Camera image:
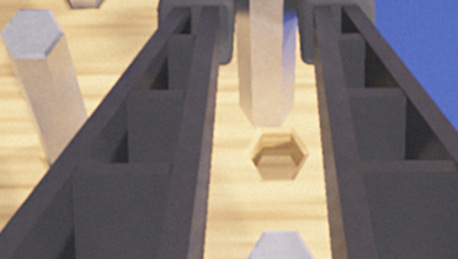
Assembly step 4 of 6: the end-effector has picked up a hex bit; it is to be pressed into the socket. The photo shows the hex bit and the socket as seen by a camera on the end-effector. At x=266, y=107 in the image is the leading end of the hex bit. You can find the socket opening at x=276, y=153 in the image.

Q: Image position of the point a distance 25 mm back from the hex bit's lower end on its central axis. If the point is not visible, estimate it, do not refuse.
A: x=266, y=20

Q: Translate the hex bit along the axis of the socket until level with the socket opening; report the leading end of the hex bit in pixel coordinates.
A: x=266, y=132

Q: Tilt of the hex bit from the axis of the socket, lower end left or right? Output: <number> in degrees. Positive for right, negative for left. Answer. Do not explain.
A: 0.0

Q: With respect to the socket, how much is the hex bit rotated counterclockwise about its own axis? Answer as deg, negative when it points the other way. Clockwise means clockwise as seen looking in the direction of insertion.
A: -0.1

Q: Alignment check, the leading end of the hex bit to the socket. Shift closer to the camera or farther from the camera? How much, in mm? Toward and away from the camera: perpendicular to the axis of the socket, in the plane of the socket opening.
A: Closer, 3.3 mm

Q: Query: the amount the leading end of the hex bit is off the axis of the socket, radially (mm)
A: 3.6 mm

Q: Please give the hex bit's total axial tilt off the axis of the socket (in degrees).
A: 0.8°
